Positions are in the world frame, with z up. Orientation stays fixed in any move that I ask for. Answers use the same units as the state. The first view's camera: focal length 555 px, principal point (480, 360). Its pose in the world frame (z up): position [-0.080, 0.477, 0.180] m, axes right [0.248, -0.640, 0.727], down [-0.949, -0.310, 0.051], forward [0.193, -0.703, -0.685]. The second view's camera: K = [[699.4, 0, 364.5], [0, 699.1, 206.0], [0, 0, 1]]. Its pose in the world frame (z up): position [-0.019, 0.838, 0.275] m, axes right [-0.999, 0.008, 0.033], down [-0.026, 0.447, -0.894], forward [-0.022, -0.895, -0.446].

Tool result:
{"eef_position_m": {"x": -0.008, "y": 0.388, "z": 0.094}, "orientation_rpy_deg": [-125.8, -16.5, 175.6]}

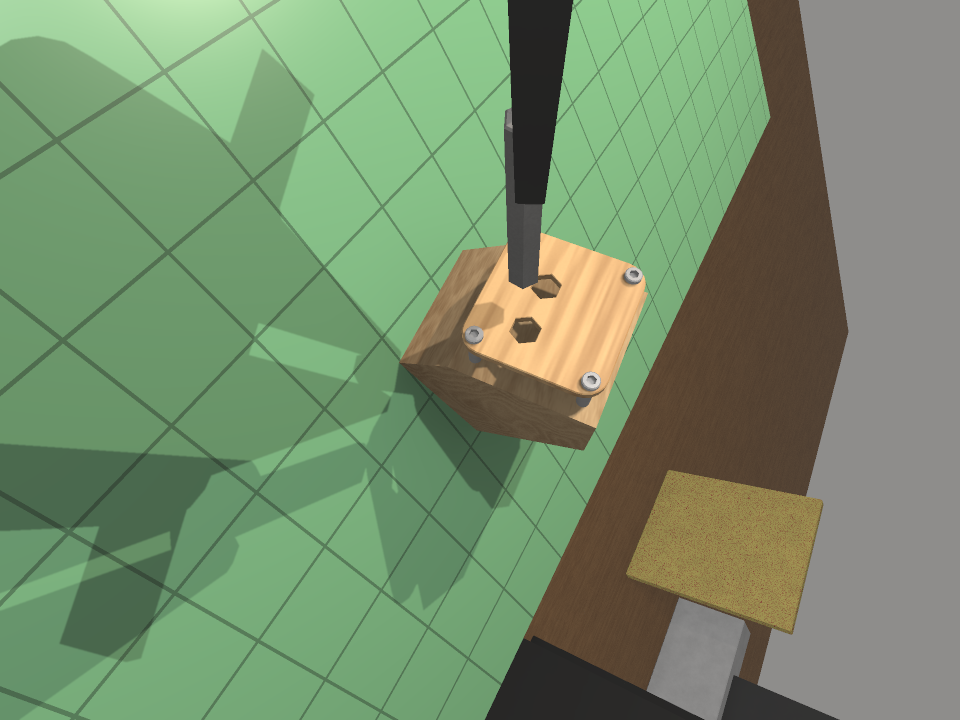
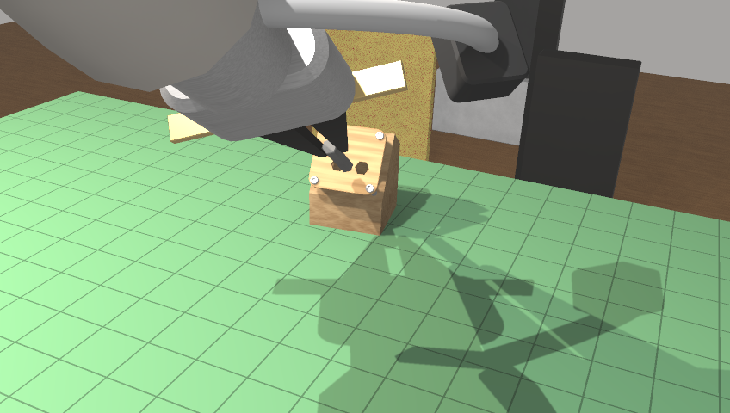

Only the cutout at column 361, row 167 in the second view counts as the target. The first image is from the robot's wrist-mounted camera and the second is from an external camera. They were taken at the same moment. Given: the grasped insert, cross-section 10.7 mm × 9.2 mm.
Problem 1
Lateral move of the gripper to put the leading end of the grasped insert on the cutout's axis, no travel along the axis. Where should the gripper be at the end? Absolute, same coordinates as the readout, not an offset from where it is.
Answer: {"x": -0.015, "y": 0.387, "z": 0.098}
